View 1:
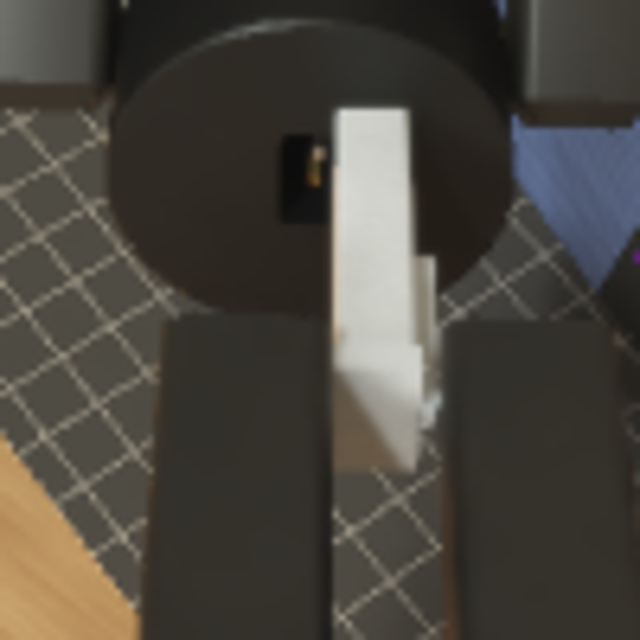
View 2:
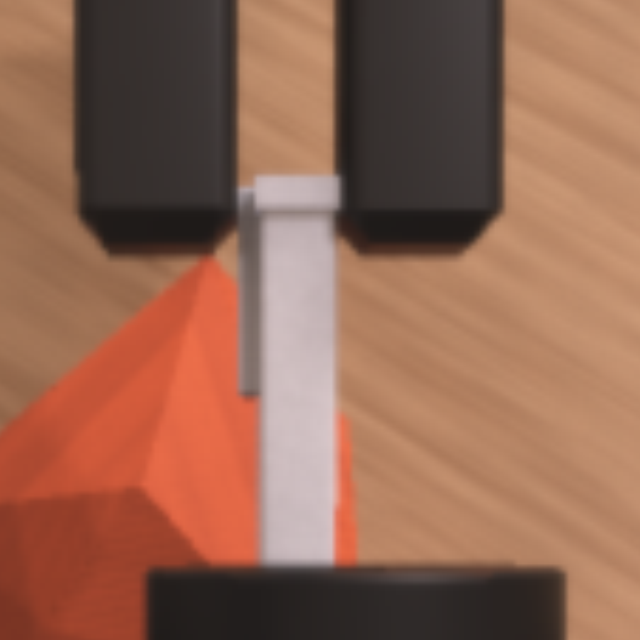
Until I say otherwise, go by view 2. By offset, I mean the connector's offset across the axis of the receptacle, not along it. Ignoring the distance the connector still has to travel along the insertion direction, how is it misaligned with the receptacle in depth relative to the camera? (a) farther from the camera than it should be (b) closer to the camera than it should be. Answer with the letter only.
b
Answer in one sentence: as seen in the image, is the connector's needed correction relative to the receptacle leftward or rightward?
Its needed correction is rightward.
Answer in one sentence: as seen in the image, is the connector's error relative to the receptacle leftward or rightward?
Its error is leftward.
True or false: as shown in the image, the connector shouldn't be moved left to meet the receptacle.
True
